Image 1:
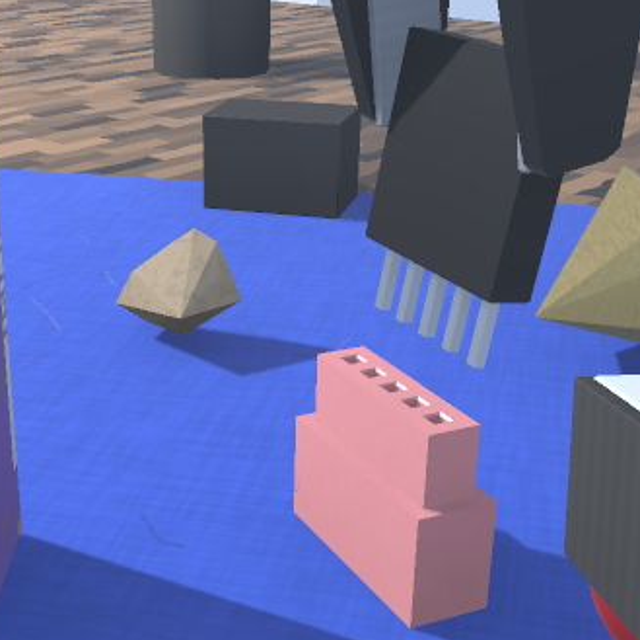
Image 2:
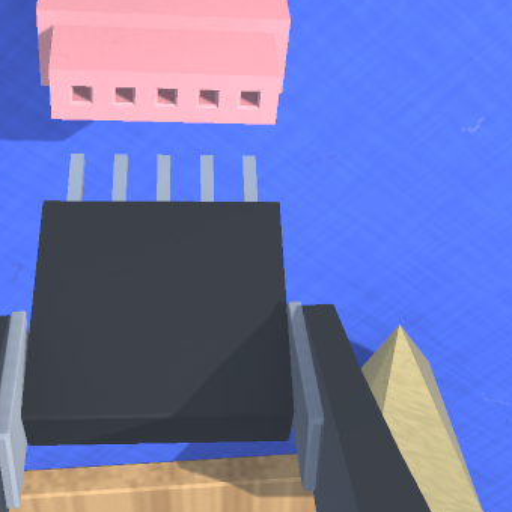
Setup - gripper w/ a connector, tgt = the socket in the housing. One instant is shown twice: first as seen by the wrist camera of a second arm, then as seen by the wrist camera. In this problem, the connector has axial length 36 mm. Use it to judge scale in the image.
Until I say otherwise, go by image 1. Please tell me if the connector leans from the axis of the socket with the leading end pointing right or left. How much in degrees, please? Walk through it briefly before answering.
Leading end at (426, 334)
30 mm back along its center line: (482, 97)
If it were straight, that would be at (442, 96)
The difference has a component of 40.1 px right
At about 8.65 px/mm, that's 40.1 / 8.65 = 4.6 mm
Its rear end leans asin(4.6 / 30) = 9° that way, so its leading end points left
Final answer: Left, 9°
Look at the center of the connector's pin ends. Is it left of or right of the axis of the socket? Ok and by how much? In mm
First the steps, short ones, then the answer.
Leading end at (426, 334), socket at (393, 387)
Gap along the axis ≈ 6.5 mm
Pushed straight in, it lands at (423, 382)
Its miss has a component of 29.2 px right
Scale that way ≈ 7.89 px/mm
Offset = 29.2 / 7.89 = 3.7 mm
Final answer: Right, 3.7 mm
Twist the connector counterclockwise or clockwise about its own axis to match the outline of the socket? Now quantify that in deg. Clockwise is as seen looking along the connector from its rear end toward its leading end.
Clockwise, 2°
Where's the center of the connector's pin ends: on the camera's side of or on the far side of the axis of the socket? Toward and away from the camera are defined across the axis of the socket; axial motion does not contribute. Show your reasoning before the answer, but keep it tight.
Image 1: leading end at (426, 334), socket at (393, 387)
Image 2: leading end at (164, 159), socket at (166, 97)
Let g be the gap along the axis, d the offset away from image 1's camera, and s the offset to the right in image 1
s ≈ 3.7 mm
In image 1 it looks 6.8 mm out along the axis: 0.92 g + 0.4 d - 0.01 s = 6.8
In image 2 it looks -0.5 mm across the axis (right is positive): 0.8 d - 0.59 s = -0.5
Solving: g = 6.5 mm, d = 2.1 mm
Final answer: Far side
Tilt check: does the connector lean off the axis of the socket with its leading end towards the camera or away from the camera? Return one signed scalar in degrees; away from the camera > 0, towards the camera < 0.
-4
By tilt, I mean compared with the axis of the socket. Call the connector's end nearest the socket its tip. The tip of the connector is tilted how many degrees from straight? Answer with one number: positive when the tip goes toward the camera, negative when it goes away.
+4°
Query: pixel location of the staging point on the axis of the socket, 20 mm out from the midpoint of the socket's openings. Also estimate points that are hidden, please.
(402, 236)
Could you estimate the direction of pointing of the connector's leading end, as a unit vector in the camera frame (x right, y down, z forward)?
[-0.16, 0.93, 0.34]
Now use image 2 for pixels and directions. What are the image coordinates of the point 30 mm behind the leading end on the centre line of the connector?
(160, 377)
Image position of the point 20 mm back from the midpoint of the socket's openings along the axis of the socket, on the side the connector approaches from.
(169, 205)
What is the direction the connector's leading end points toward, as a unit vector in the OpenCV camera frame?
[-0.06, -0.80, 0.60]
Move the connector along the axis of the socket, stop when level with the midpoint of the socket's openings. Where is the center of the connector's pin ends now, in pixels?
(163, 126)
